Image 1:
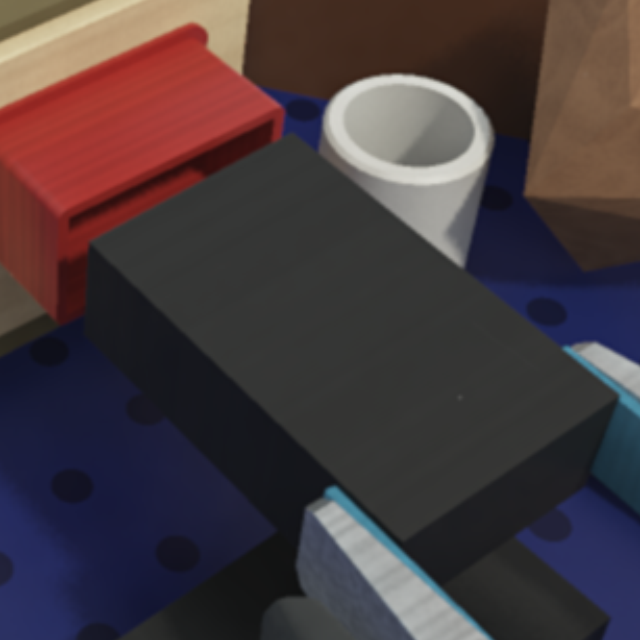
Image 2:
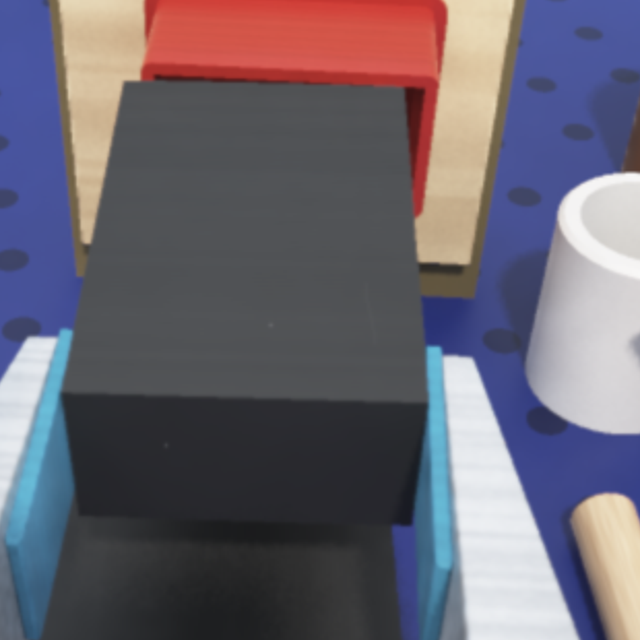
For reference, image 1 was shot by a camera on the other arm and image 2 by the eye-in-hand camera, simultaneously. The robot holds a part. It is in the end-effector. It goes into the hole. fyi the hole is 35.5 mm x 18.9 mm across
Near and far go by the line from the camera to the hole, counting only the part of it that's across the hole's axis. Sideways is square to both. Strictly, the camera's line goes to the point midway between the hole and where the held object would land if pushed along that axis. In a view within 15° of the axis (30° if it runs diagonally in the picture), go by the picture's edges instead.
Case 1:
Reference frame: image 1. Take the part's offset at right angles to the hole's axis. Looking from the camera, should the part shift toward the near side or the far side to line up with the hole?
Far side
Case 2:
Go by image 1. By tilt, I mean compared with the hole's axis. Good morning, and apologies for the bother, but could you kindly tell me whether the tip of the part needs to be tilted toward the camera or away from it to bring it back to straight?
Away
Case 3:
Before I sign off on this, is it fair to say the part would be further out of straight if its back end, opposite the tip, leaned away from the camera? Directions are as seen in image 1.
Yes
